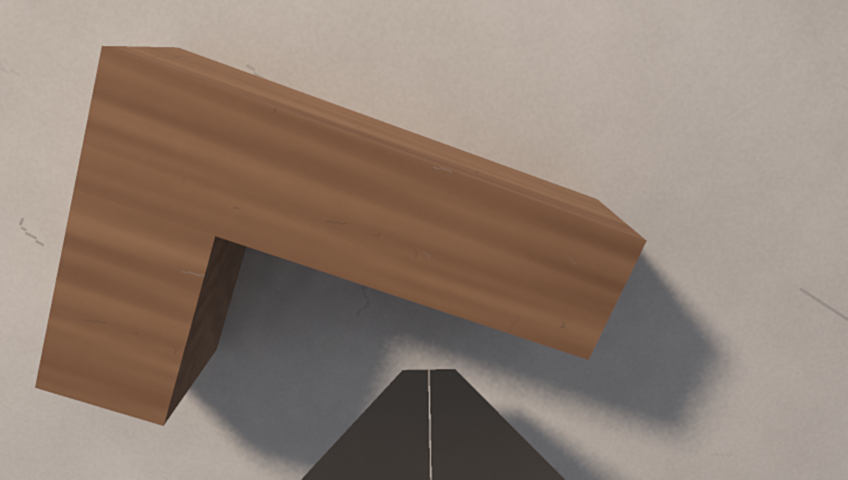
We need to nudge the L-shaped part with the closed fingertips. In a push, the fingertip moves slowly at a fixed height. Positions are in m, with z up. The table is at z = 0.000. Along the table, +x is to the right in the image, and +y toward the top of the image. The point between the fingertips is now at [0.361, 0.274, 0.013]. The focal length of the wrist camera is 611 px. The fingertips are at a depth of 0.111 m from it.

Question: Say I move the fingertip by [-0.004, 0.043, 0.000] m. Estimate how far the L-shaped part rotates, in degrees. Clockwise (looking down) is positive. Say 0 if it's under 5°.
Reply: -34

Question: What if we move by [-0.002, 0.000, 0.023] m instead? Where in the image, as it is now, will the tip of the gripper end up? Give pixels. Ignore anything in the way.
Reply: [420, 477]

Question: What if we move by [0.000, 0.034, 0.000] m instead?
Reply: [429, 212]
